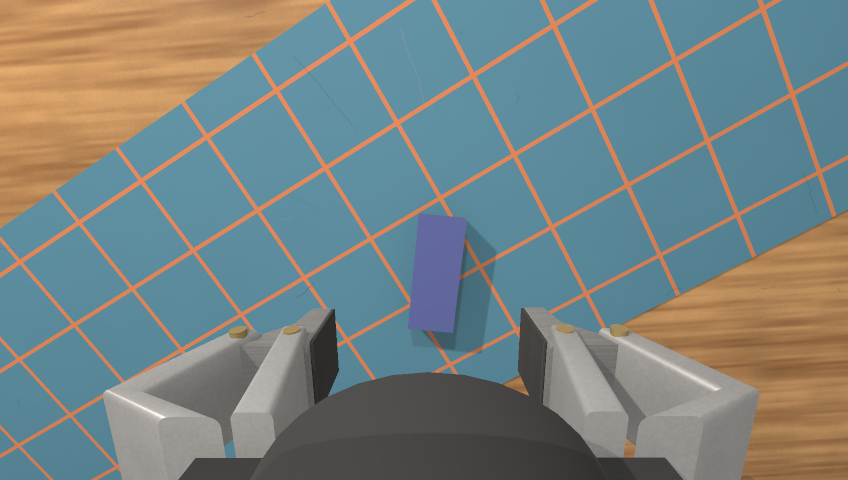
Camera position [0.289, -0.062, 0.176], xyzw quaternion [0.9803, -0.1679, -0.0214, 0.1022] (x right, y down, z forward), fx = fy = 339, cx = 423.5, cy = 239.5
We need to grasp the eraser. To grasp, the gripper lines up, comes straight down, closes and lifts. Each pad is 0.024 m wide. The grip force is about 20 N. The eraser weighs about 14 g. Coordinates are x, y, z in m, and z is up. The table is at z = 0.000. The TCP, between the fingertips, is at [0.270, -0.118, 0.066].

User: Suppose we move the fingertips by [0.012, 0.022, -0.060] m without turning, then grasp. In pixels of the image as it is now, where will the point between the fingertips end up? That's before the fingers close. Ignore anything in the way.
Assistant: [434, 237]

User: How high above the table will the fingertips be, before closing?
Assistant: 0.007 m

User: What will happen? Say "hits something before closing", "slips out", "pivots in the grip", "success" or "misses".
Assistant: success
